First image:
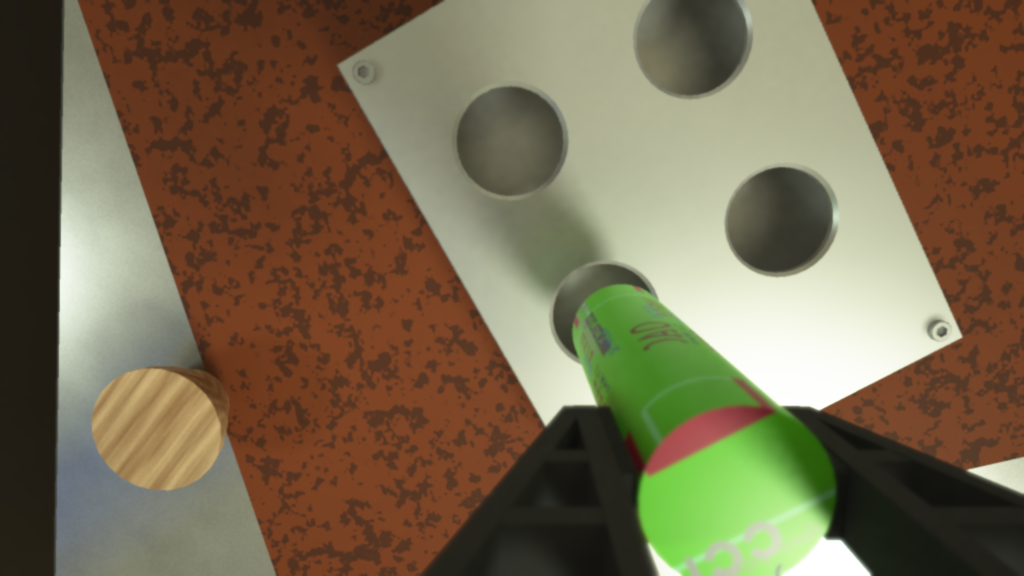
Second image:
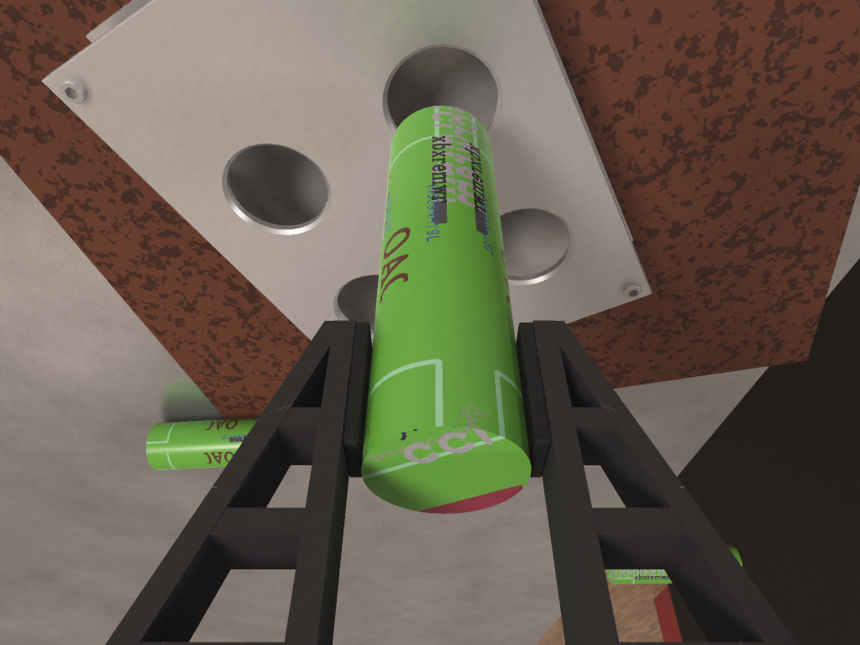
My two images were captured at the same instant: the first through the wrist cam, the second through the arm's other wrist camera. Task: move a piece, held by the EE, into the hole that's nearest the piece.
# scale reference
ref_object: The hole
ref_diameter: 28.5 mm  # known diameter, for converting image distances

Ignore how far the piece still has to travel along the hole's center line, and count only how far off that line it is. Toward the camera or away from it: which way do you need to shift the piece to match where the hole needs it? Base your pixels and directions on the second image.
Toward

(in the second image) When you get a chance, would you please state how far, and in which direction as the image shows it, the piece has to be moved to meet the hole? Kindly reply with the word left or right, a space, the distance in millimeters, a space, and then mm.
right 1 mm

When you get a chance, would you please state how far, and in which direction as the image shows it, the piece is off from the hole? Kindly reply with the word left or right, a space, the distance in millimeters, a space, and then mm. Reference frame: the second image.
left 1 mm

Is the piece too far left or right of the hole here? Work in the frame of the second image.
left
